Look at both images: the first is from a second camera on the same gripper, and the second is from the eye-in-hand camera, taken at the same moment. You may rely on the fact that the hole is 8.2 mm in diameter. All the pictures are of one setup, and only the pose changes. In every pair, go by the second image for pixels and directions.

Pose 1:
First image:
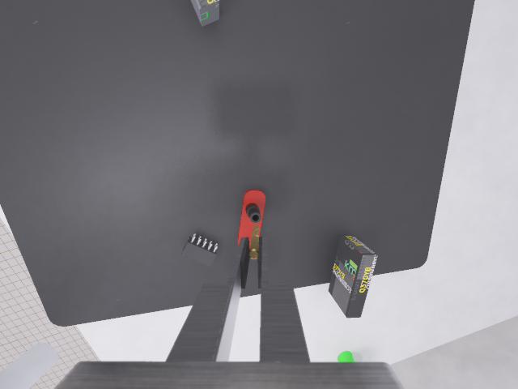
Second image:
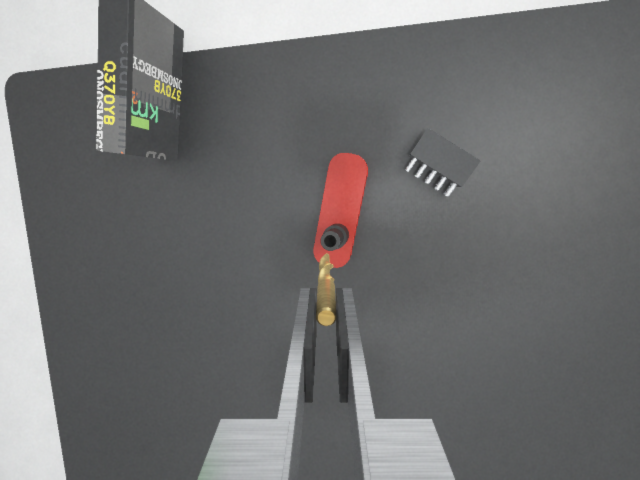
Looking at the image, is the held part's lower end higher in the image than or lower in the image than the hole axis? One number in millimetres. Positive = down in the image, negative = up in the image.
4.6
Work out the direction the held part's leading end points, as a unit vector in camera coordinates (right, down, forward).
[0.00, -0.27, 0.96]
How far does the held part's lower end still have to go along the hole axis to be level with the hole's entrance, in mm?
Can't tell exactly from this far: about 27 to 51 mm. A closer look would settle it.

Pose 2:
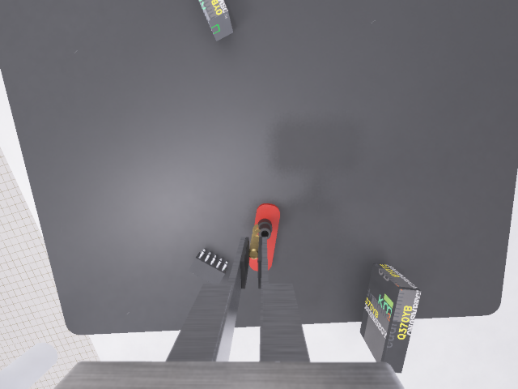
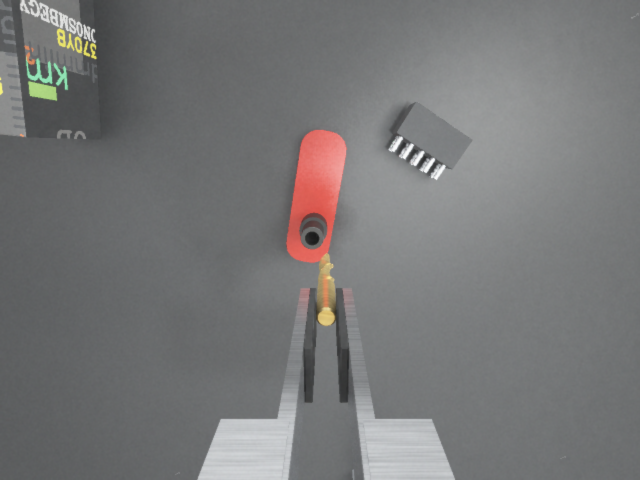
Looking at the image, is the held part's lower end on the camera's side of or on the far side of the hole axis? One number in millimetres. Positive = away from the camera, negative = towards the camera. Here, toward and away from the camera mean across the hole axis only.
9.4
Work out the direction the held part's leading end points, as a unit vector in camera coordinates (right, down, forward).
[0.00, -0.27, 0.96]
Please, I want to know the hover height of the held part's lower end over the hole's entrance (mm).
8.1 mm

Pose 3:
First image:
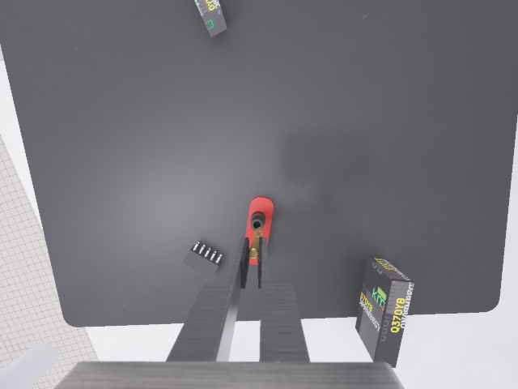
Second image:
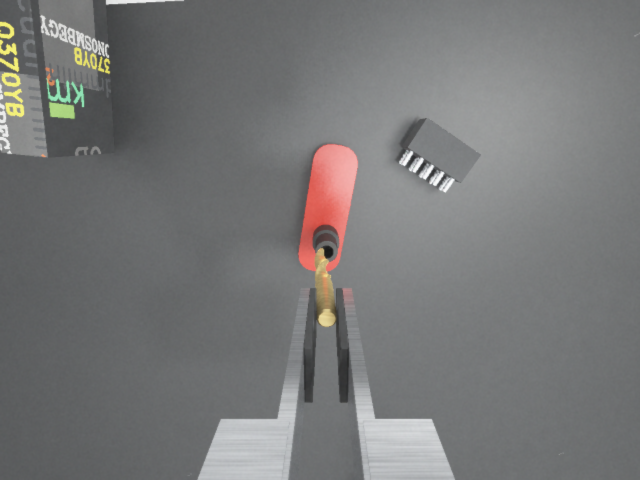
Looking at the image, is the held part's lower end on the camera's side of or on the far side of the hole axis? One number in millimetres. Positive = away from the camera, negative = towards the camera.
-2.6
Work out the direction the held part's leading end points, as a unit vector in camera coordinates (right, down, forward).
[-0.05, -0.32, 0.95]
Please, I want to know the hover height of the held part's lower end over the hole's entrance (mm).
11.6 mm

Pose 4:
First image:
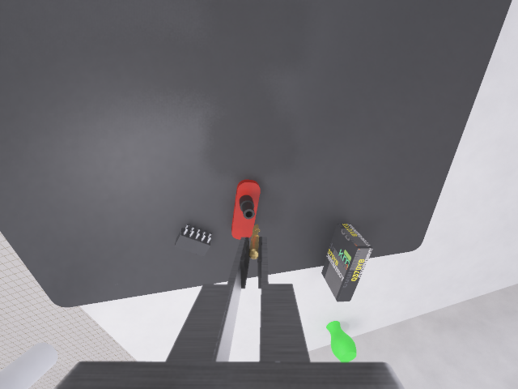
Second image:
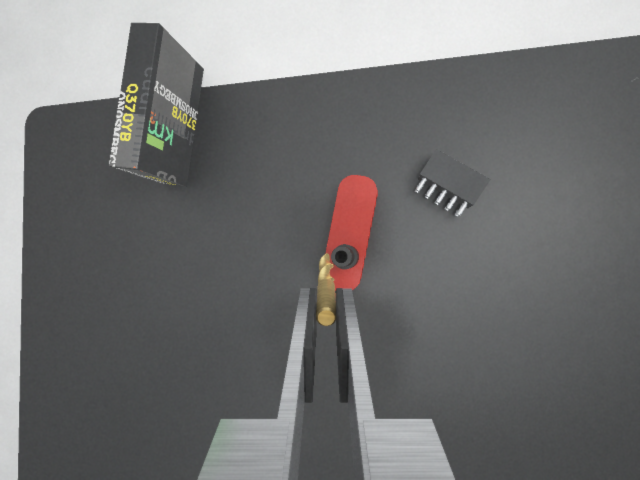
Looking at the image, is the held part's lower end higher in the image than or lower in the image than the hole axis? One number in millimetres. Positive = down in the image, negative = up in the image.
1.7
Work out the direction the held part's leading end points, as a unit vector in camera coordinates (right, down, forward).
[0.00, -0.27, 0.96]
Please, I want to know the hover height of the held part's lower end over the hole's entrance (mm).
29.7 mm

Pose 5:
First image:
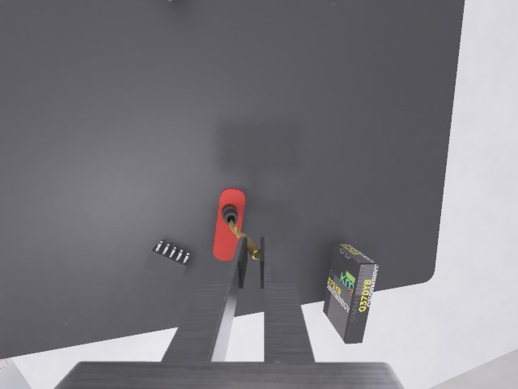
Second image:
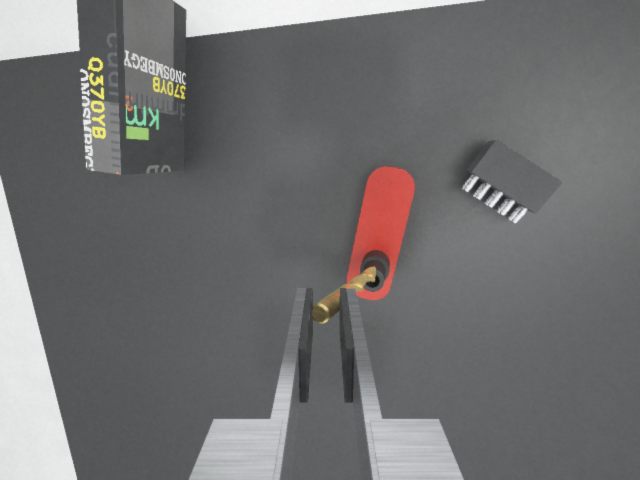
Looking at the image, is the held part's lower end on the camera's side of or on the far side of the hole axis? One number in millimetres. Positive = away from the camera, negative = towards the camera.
-4.5
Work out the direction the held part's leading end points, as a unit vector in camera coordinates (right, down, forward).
[0.41, -0.14, 0.90]
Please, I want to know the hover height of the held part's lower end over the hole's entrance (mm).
0.6 mm

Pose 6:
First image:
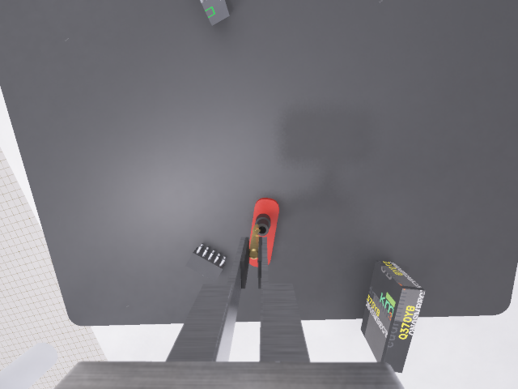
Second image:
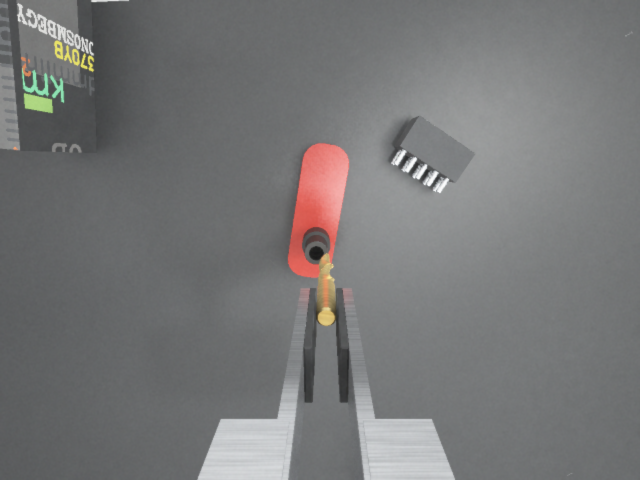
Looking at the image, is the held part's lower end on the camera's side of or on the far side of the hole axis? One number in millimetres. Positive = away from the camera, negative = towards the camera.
3.6
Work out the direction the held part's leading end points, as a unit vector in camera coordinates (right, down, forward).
[0.00, -0.27, 0.96]
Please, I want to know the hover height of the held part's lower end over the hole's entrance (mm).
1.4 mm
